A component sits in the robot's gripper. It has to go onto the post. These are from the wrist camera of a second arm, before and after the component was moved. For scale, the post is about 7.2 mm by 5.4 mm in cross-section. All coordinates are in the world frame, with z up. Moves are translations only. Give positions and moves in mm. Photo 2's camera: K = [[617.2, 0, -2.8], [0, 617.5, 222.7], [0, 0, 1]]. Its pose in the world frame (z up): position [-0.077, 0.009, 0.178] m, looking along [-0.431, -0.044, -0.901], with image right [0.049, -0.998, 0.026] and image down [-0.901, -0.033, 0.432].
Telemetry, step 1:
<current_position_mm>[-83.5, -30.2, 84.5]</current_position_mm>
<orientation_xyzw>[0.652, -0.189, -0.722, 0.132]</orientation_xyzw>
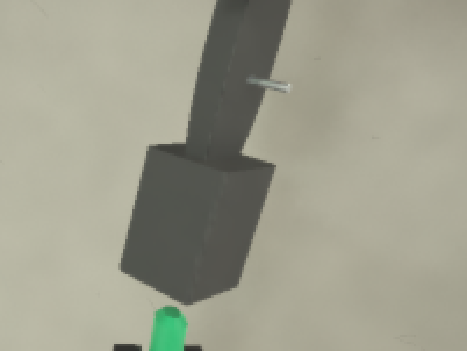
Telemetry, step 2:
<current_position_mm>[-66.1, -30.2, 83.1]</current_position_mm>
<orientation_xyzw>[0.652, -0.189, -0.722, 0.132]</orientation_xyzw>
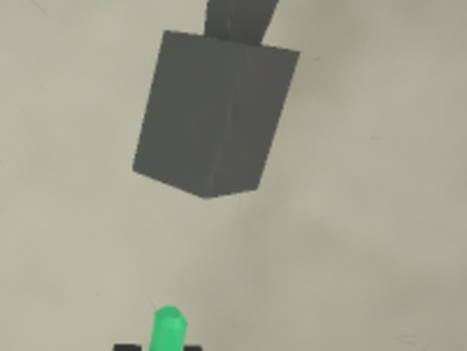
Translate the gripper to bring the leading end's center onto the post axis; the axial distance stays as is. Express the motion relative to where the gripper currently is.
[0.0, 0.1, 0.0]

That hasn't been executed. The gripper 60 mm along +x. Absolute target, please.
[-6.1, -30.2, 83.1]

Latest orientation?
[0.652, -0.189, -0.722, 0.132]

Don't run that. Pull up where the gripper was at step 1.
[-83.5, -30.2, 84.5]
